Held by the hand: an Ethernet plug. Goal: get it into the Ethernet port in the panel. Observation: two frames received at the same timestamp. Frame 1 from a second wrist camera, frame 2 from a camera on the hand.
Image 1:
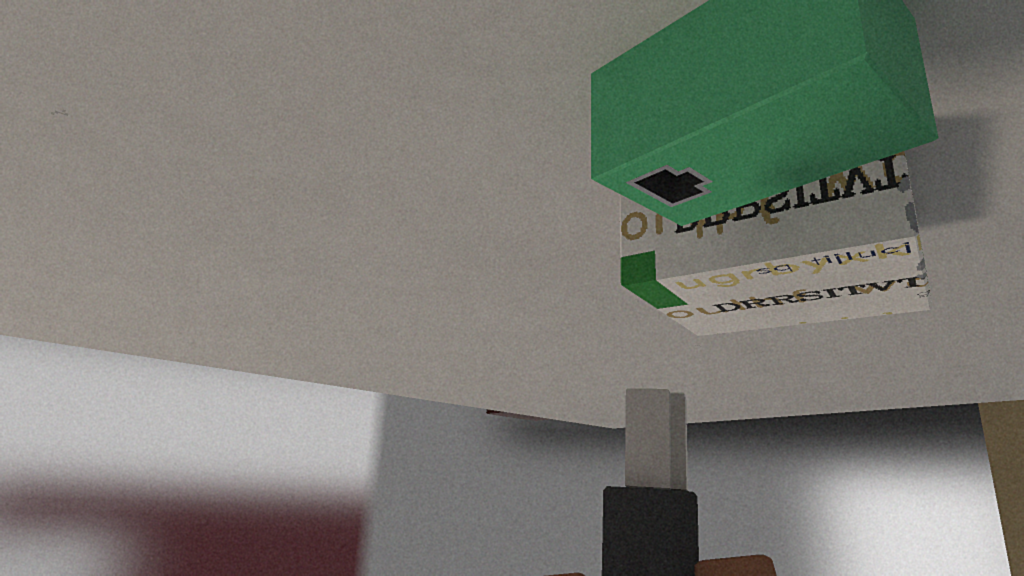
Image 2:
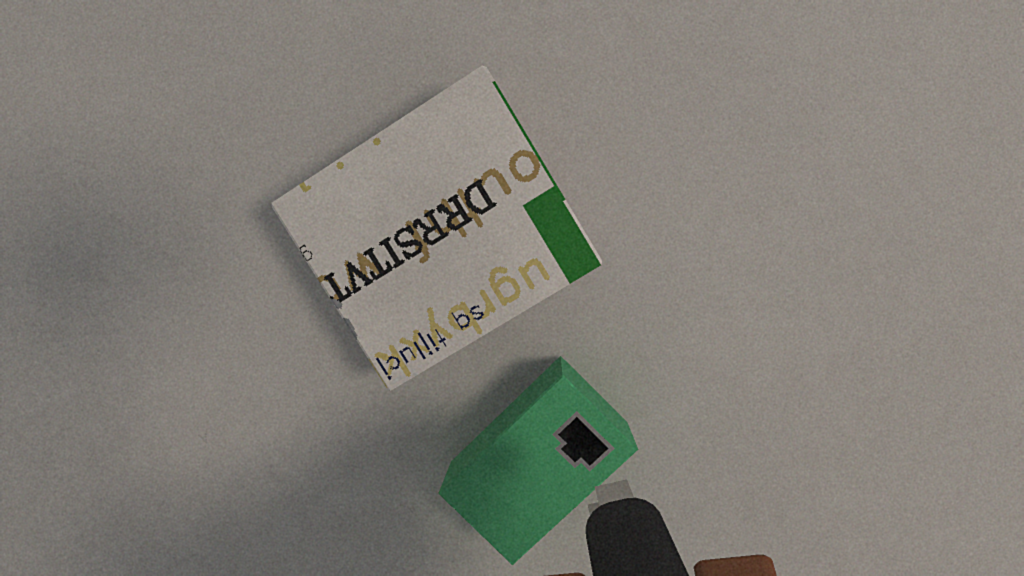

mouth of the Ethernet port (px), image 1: (669, 187)
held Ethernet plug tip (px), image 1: (650, 394)
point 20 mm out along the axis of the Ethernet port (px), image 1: (673, 290)
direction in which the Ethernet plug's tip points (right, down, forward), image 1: [0.06, -0.95, 0.29]
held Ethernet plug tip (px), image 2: (617, 509)
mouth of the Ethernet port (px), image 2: (583, 441)
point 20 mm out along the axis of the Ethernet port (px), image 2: (588, 471)
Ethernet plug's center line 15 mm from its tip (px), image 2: (628, 547)
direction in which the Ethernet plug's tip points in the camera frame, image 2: [0.03, -0.10, 0.99]
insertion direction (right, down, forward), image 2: [0.06, -0.12, 0.99]
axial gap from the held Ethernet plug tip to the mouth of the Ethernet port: 38.2 mm
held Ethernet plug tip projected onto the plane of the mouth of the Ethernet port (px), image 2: (600, 442)
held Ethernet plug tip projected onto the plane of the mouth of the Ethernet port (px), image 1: (644, 186)

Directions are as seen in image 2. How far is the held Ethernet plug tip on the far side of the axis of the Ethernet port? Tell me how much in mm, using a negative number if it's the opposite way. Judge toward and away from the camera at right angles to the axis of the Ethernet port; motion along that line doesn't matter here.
1.2

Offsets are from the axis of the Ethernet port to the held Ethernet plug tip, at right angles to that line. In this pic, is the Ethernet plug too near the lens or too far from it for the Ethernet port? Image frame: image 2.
Too far

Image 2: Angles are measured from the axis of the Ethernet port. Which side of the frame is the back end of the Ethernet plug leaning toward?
Right

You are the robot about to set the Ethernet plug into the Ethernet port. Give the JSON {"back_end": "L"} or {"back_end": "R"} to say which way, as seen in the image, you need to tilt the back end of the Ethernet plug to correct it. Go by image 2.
{"back_end": "L"}

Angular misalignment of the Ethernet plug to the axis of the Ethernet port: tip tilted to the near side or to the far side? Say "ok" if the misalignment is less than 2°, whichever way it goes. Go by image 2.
ok

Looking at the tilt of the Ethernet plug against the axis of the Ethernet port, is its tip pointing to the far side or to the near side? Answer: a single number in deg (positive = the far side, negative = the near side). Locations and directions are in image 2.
0

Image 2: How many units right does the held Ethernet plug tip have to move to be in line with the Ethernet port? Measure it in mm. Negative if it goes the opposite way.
-4.4

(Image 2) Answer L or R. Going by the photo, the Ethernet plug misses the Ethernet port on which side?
R

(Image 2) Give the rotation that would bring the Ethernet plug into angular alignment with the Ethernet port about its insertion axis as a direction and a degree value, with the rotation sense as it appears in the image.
anticlockwise 31 deg

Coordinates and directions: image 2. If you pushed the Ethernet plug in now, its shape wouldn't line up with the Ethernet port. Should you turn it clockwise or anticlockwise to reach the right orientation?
Turn it anticlockwise.
